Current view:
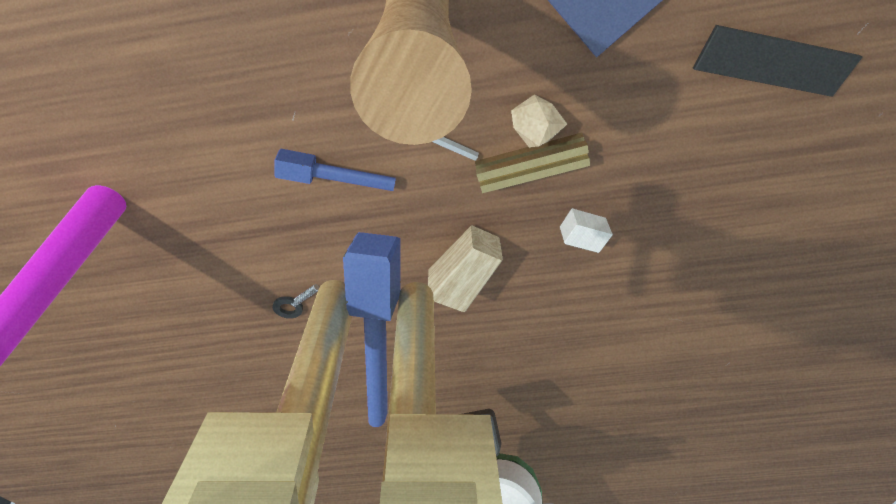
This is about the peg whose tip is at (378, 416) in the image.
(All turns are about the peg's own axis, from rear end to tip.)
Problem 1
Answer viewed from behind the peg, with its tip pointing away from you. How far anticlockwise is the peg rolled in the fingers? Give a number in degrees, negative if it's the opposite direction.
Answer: -10.1
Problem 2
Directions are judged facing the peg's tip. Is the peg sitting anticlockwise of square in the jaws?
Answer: Yes
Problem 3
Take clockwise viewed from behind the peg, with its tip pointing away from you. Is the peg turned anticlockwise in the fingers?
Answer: No
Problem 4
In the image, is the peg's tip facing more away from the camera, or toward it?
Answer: Away
